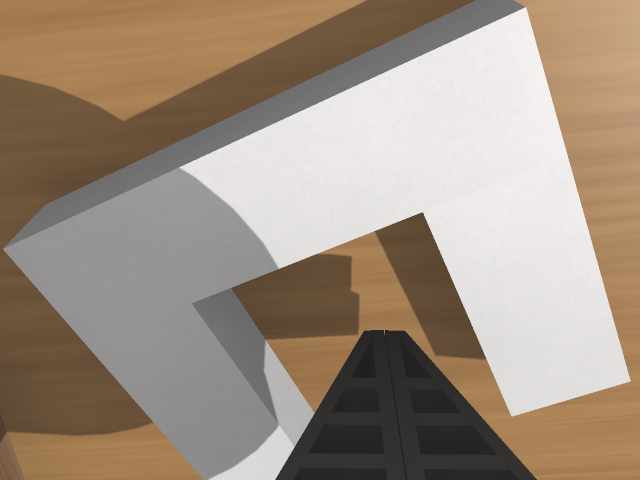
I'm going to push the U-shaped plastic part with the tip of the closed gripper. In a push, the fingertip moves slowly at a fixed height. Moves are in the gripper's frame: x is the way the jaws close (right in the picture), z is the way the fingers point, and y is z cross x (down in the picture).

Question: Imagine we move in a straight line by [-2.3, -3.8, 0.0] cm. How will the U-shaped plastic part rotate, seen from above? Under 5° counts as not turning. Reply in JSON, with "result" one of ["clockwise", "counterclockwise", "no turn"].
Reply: {"result": "no turn"}

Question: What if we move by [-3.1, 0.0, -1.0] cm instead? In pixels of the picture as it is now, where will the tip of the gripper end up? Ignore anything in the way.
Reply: [219, 388]

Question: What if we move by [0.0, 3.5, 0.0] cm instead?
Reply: [376, 467]
